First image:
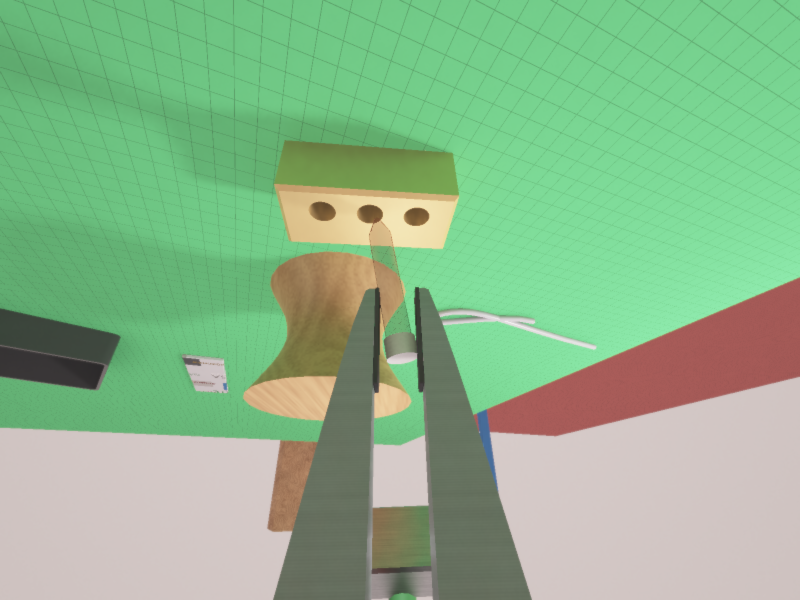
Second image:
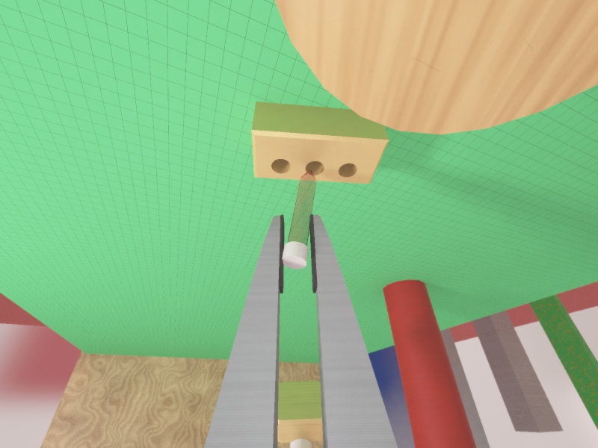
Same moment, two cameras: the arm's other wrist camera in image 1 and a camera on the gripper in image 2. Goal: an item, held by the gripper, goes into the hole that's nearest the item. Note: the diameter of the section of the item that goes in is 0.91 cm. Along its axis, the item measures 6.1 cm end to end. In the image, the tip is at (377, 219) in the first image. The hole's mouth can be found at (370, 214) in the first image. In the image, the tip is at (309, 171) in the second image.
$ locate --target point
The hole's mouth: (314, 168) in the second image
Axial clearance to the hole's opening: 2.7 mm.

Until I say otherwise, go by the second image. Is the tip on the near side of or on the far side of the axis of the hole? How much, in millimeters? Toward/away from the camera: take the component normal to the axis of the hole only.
near side, 0.5 mm

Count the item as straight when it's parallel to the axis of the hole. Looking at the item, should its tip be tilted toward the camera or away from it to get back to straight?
toward

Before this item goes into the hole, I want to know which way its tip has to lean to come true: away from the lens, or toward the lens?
Toward the lens

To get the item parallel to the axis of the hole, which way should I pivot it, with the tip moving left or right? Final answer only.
left

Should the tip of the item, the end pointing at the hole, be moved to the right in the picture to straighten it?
No

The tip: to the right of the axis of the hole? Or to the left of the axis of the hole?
left
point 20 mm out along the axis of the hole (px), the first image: (368, 252)
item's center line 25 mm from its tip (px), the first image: (386, 269)
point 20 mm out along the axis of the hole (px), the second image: (316, 194)
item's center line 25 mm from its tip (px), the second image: (304, 202)
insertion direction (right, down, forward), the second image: [-0.02, -0.81, 0.59]
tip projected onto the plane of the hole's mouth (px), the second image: (309, 168)
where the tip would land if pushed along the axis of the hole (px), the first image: (377, 214)
